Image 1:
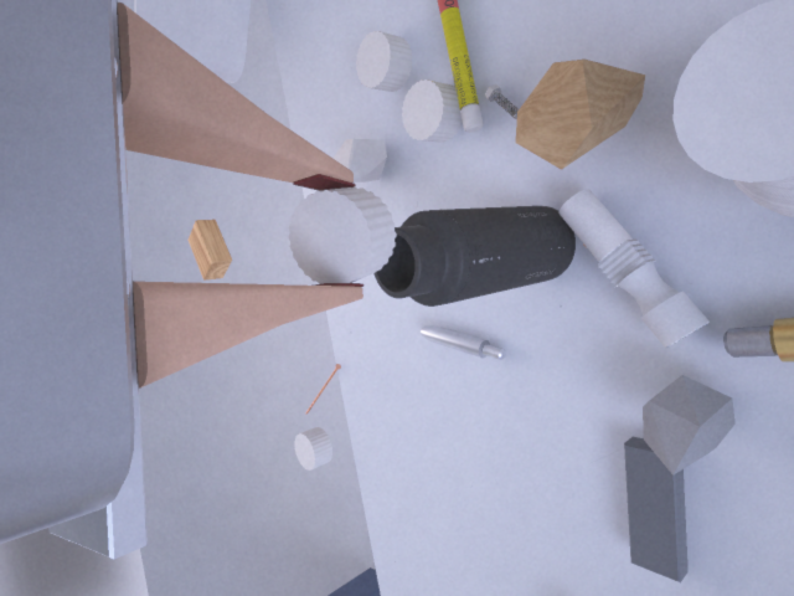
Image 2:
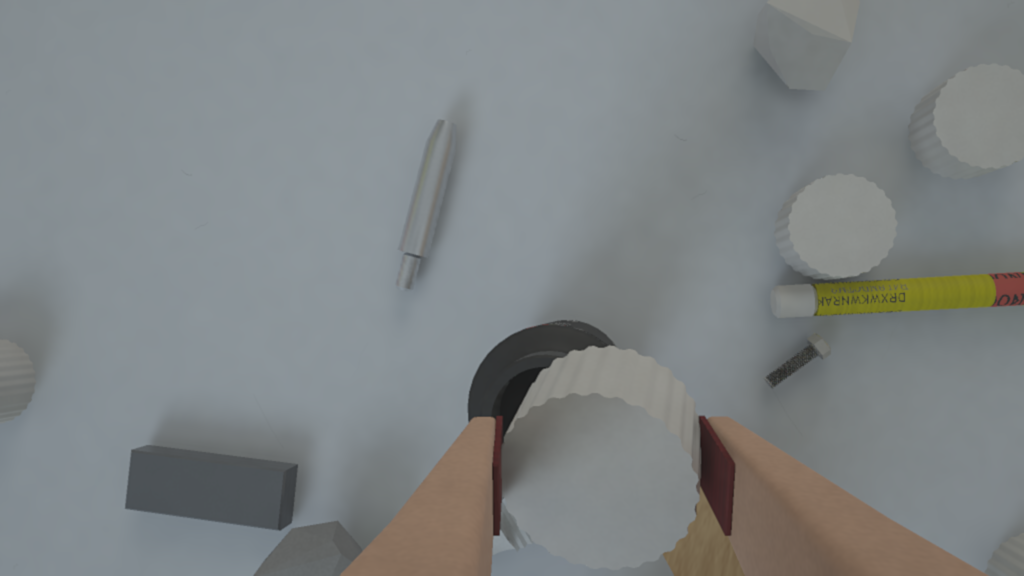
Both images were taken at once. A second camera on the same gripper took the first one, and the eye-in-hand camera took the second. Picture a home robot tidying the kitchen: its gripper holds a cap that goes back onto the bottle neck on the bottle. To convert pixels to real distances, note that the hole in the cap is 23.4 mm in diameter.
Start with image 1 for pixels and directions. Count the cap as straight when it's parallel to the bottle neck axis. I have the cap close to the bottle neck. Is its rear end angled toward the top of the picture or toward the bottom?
Bottom

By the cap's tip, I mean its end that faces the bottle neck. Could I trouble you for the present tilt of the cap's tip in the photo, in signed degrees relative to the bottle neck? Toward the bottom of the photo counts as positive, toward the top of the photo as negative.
-6°

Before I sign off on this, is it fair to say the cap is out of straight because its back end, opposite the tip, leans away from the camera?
No

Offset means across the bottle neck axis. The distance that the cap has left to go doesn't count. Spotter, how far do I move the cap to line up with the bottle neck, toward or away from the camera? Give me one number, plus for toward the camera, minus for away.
+2.2 mm

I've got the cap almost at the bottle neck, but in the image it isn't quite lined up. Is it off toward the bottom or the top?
top
